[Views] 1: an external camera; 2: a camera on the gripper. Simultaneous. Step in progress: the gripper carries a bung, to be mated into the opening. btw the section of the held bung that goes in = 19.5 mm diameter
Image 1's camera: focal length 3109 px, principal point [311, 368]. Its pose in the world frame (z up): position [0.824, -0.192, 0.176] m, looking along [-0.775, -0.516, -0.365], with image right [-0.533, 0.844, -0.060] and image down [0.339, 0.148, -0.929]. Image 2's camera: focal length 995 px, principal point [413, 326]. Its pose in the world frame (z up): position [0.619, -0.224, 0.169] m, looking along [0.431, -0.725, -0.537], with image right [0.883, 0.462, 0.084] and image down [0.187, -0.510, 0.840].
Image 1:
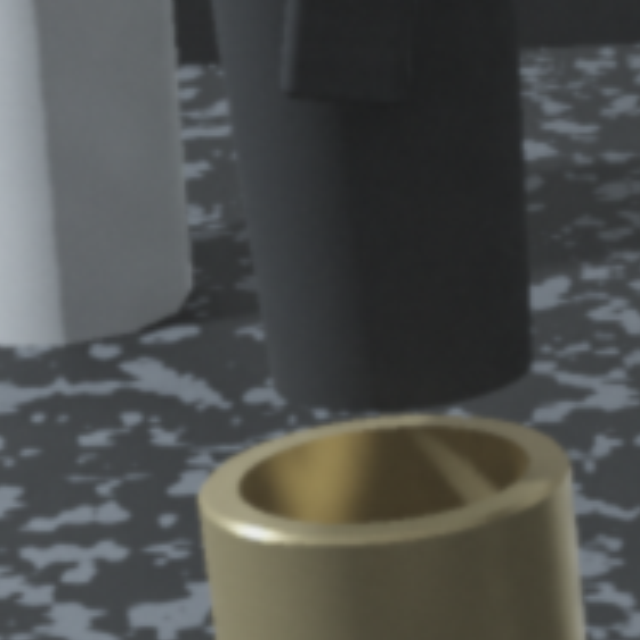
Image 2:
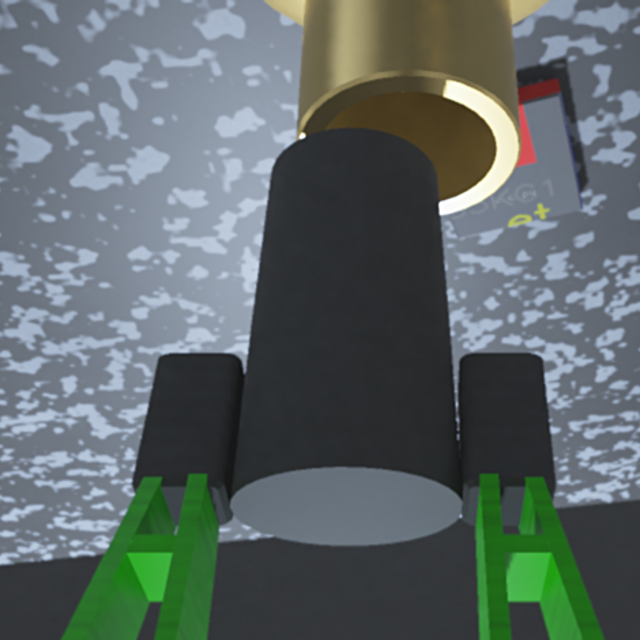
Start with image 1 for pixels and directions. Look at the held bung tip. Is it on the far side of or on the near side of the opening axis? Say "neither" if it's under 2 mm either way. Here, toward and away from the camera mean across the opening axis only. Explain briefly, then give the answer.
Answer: Image 1: tip at [402, 371], opening at [383, 472]
Image 2: tip at [354, 183], opening at [408, 153]
Let g be the gap along the axis, d the offset away from image 1's camera, and s the offset to the right in image 1
s ≈ 2.0 mm
In image 1 it looks 6.8 mm out along the axis: 0.95 g + 0.32 d = 6.8
In image 2 it looks -5.9 mm across the axis (right is positive): -1.0 d - 0.09 s = -5.9
Solving: g = 5.2 mm, d = 5.7 mm
So: far side
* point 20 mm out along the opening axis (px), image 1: [353, 185]
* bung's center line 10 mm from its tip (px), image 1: [388, 231]
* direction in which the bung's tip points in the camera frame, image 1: [0.11, 0.95, 0.29]
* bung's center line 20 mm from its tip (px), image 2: [350, 347]
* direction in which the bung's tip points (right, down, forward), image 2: [-0.01, -0.87, 0.49]
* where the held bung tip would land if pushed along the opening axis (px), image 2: [355, 145]
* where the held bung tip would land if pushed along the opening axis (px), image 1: [409, 443]
